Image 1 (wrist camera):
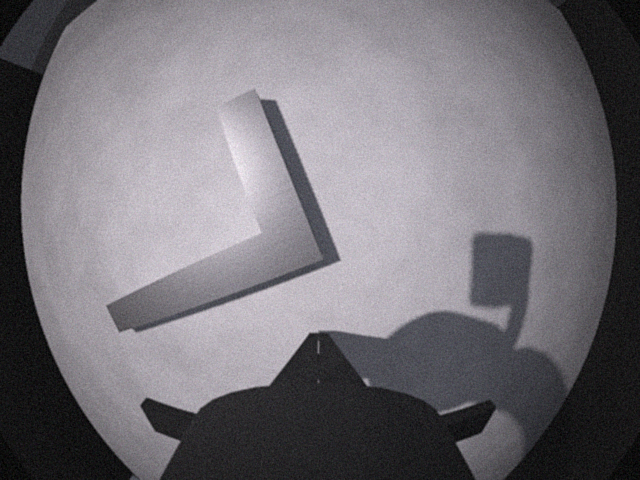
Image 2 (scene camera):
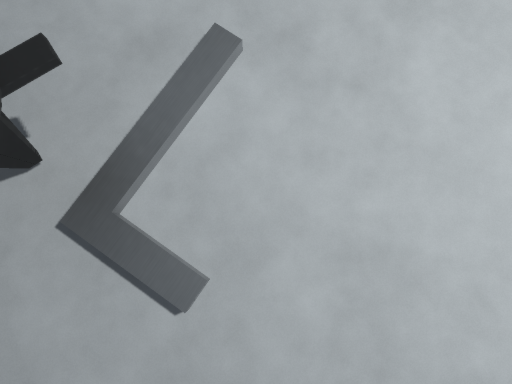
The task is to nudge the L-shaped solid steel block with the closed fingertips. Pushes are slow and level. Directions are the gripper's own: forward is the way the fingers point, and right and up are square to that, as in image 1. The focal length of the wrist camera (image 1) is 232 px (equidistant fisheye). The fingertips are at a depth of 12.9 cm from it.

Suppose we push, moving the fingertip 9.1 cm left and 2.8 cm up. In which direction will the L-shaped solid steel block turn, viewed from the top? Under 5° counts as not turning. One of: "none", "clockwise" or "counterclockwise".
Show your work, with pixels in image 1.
The push goes from (318, 337) to (175, 285).
In image 1, it goes mostly left.
The center of mass is at (203, 252).
The push's line passes below the center of mass.
Pushing left, below the center of mass, turns it clockwise.
Answer: clockwise
